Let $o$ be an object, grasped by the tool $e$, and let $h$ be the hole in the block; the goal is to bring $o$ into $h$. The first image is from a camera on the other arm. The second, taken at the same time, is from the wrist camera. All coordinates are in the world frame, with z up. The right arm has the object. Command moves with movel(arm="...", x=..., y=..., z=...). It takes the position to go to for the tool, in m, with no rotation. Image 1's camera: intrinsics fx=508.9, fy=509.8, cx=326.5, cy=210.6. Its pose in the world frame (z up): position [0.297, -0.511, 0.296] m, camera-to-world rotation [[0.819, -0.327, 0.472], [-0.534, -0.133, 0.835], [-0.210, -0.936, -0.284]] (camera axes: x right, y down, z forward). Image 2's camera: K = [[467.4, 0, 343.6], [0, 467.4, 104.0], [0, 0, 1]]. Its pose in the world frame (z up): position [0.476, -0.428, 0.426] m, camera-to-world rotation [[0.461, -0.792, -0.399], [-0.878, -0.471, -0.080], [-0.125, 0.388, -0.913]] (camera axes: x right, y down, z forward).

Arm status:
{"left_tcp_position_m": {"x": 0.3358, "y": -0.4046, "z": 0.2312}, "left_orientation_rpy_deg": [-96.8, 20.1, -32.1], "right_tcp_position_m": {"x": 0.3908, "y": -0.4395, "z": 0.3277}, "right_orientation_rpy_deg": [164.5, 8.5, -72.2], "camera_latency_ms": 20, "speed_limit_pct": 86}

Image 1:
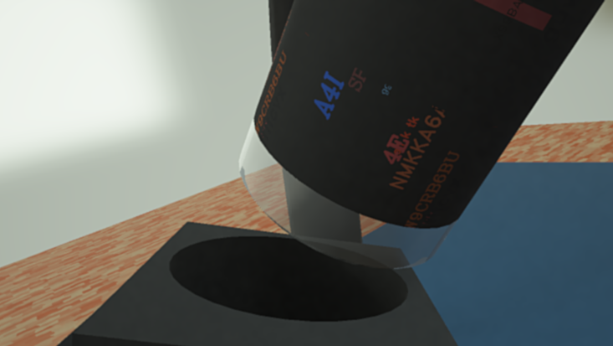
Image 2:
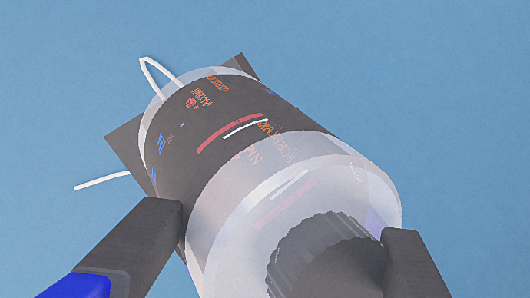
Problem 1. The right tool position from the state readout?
{"x": 0.3908, "y": -0.4395, "z": 0.3277}

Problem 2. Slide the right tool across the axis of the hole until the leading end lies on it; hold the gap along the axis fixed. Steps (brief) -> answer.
Now at {"x": 0.3908, "y": -0.4395, "z": 0.3277}
Move by {"x": -0.0146, "y": -0.0051, "z": 0.0045}
x: 0.3908 - 0.0146 = 0.3762
y: -0.4395 - 0.0051 = -0.4446
z: 0.3277 + 0.0045 = 0.3322
Final answer: movel(arm="right", x=0.3762, y=-0.4446, z=0.3322)

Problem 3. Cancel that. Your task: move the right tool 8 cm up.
movel(arm="right", x=0.3908, y=-0.4395, z=0.4077)
